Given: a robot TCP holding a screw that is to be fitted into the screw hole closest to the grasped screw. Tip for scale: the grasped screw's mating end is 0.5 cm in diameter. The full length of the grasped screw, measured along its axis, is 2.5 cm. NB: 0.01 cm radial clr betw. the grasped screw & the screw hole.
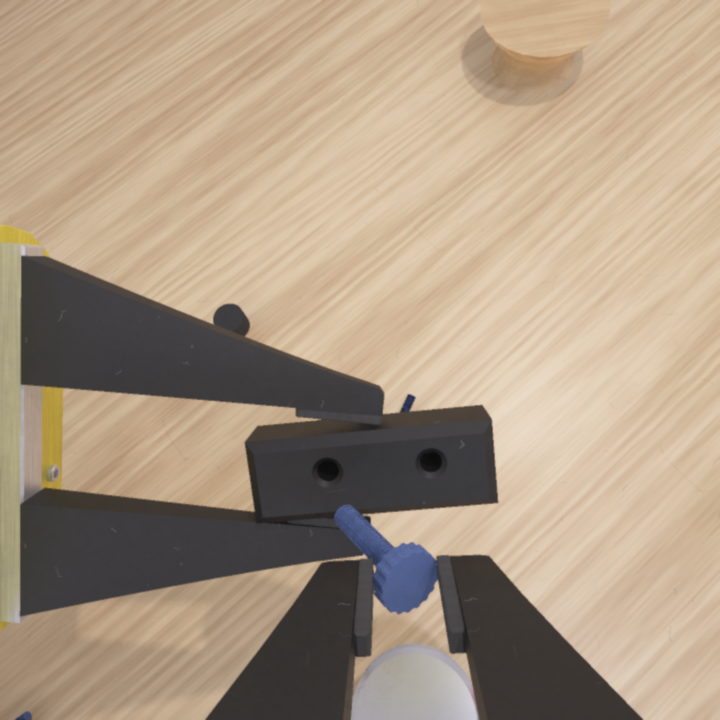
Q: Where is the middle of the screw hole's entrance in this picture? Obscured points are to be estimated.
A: [327, 472]

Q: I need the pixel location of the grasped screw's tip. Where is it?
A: [344, 515]

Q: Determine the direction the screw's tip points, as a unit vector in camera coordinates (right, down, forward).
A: [-0.49, -0.25, 0.84]

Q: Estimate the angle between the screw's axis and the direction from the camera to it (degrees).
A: 41°

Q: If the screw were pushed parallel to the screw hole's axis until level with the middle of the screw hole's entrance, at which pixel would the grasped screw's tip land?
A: [349, 484]

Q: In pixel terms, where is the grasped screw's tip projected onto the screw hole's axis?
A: [319, 501]

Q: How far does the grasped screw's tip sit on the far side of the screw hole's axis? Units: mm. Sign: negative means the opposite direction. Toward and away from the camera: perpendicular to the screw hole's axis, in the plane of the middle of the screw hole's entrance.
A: 1.8

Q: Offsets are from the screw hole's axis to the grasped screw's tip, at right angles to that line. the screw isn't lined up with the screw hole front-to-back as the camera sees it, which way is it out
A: back, away from the camera

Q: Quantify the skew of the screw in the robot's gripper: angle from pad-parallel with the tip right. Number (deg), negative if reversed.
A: -31

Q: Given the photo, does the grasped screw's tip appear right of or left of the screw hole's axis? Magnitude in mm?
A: Right, 5.7 mm

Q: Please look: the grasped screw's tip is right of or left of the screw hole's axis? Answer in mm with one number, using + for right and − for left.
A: 5.7

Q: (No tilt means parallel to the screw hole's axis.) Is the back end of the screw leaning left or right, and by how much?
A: Right, 32°

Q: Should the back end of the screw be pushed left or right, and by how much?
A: Left, 32°
